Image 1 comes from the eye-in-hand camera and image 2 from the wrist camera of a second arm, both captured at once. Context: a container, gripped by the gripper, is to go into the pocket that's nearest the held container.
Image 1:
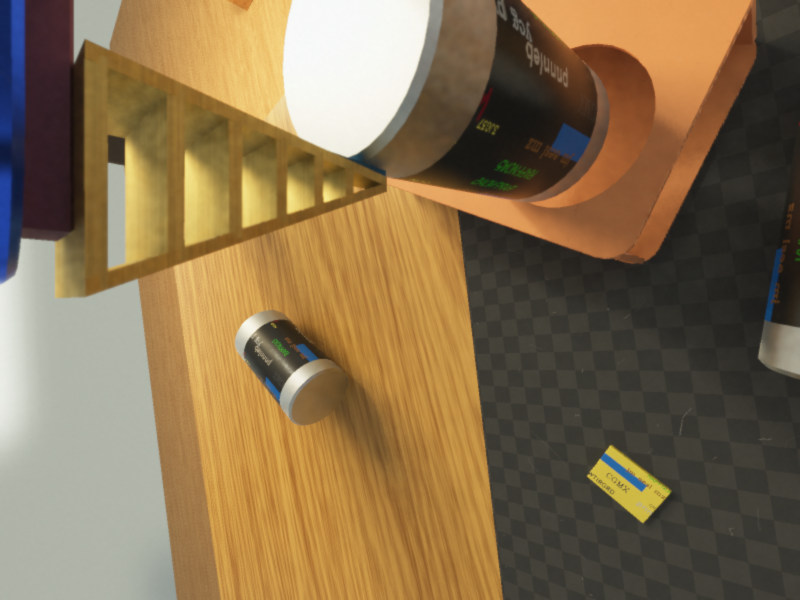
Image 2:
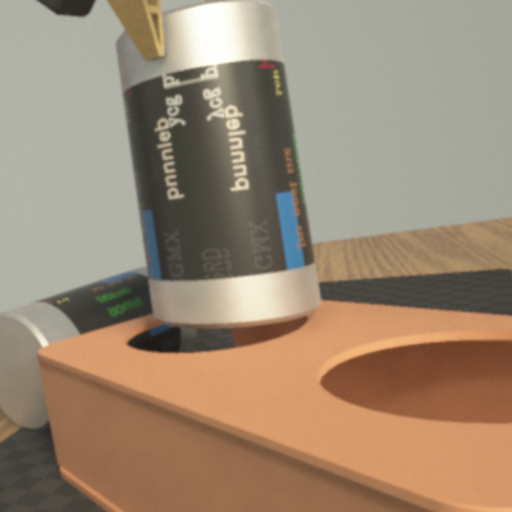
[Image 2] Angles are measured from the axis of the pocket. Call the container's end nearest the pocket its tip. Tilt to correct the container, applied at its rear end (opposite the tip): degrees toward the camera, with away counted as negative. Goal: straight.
3°
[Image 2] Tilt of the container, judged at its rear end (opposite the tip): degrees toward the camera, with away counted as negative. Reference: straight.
-3°
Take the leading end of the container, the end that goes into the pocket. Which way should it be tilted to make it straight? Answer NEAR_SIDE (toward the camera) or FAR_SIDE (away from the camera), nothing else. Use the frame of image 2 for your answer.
FAR_SIDE
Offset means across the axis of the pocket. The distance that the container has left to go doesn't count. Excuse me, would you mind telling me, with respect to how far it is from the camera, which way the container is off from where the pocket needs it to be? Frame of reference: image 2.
Too near the camera
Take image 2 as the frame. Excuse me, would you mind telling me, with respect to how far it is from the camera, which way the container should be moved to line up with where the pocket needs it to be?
Farther from the camera
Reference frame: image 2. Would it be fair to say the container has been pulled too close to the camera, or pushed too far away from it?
pulled
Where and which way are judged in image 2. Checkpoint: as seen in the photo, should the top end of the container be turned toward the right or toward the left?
left
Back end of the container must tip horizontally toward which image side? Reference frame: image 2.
Left
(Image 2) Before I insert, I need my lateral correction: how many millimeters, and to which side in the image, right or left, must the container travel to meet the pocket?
9.3 mm, left
